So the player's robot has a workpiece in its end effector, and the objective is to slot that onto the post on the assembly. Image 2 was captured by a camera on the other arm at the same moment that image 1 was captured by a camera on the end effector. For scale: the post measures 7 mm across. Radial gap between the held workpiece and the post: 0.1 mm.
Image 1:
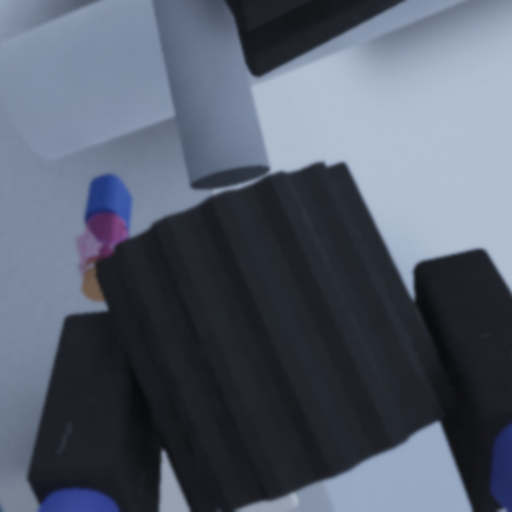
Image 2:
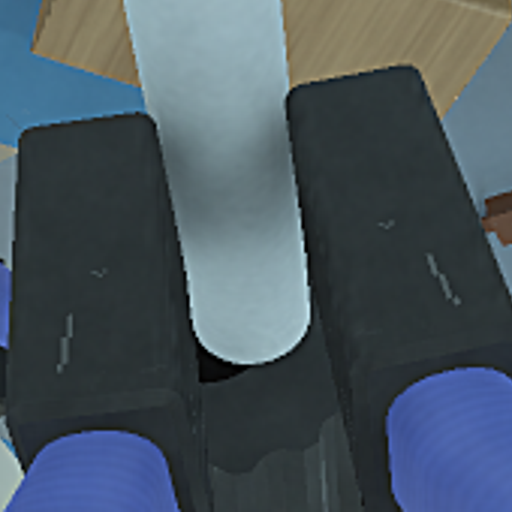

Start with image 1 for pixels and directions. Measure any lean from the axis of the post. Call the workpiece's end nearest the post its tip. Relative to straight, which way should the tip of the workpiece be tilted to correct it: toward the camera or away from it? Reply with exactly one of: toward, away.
toward
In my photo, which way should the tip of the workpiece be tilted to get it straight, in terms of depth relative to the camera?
Toward the camera
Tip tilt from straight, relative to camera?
2° away from the camera.
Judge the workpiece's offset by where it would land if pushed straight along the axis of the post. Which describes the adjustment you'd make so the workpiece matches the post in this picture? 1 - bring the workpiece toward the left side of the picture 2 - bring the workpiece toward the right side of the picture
2
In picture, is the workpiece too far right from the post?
No
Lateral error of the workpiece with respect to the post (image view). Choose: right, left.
Left
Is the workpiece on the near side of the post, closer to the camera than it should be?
Yes
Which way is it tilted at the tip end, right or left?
left
